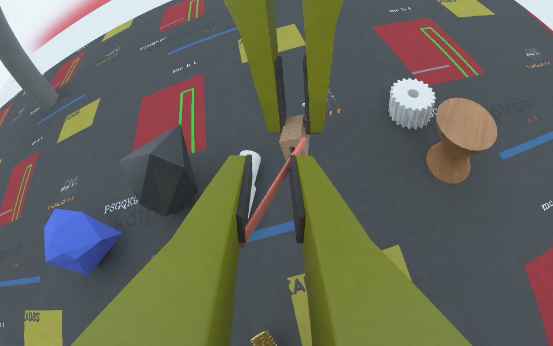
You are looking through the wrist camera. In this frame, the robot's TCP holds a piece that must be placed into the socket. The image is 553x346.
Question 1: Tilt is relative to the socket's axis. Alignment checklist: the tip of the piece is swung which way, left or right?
right

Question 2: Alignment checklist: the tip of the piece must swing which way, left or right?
left

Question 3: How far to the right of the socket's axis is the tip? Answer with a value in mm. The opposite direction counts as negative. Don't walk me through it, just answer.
3.7

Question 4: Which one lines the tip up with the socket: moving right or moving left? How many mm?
3.7 mm left

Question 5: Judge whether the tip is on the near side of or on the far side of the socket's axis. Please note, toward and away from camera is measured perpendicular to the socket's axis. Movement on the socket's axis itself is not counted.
Near side

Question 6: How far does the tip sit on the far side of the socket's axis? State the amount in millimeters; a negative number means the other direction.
-7.5

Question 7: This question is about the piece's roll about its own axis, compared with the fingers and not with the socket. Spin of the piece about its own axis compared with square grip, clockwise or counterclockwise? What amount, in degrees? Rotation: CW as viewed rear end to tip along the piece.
Hard to tell from this view: somewhere between 29 deg clockwise and 4 deg counterclockwise. I'd look again from closer, or from another side.

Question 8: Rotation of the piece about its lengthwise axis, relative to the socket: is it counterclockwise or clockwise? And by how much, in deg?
Hard to tell from this view: somewhere between 30 deg clockwise and 4 deg counterclockwise. A closer look or another angle would help.
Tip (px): [303, 141]
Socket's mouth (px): [293, 151]
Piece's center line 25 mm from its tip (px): [282, 175]
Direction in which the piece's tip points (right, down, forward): [0.37, -0.57, 0.74]
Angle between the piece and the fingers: 24 deg
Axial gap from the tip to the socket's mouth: 2.2 mm
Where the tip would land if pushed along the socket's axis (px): [304, 138]
